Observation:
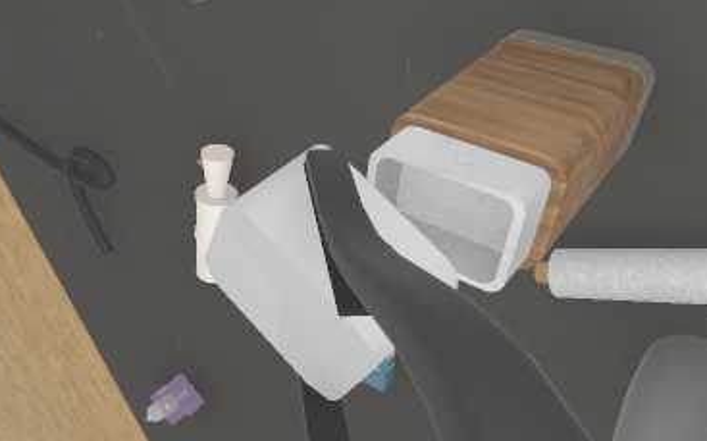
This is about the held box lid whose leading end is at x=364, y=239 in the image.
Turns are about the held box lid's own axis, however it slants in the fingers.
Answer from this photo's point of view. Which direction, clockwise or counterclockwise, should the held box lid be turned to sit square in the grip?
counterclockwise
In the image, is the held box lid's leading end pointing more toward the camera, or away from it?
away
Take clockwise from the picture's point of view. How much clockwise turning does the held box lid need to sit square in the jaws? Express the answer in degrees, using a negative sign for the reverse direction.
-25.3
